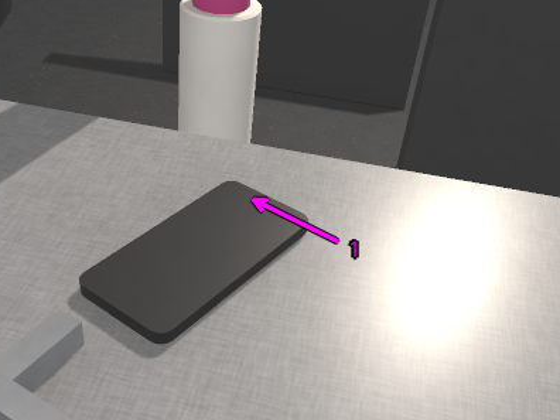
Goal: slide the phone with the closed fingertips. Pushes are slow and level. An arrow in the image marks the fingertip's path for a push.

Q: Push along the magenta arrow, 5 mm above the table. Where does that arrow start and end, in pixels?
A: From [336, 240] to [253, 199]

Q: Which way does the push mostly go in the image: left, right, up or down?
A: left

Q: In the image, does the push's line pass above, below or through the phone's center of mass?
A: Above it

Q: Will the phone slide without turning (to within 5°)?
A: No.
